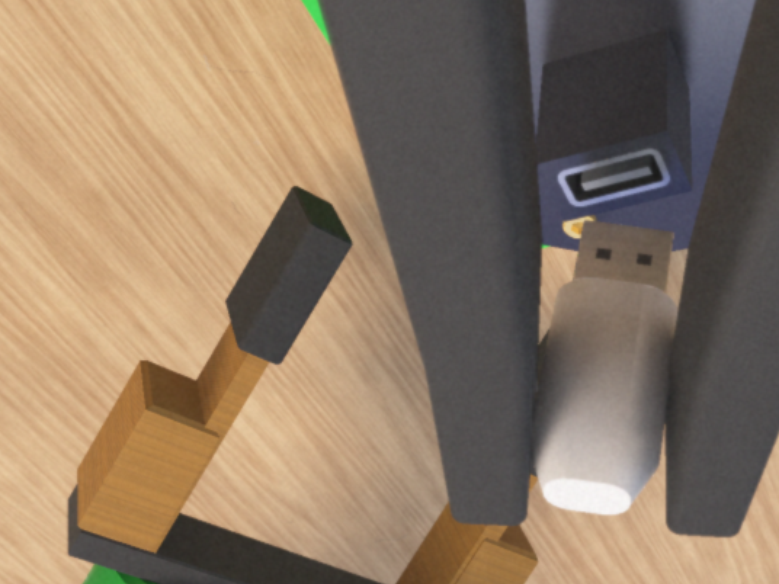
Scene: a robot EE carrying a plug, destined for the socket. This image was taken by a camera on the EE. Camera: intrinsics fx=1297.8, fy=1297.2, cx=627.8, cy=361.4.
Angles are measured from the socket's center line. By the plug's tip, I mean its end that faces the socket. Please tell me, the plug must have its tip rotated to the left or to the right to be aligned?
To the left.
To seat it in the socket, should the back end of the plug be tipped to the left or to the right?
right
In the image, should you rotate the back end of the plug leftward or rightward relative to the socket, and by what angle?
Rightward, 6°
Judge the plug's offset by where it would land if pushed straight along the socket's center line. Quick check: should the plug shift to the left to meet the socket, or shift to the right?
It should shift to the left.
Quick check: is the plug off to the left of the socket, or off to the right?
It's off to the right.
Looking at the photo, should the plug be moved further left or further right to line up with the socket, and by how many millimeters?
Further left, 2 mm
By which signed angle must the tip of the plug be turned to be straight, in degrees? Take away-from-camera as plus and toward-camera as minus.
+3°
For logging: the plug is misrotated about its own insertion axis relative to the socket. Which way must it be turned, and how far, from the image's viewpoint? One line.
counterclockwise 24 degrees
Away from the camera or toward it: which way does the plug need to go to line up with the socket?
toward
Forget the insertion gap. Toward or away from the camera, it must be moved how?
Toward the camera
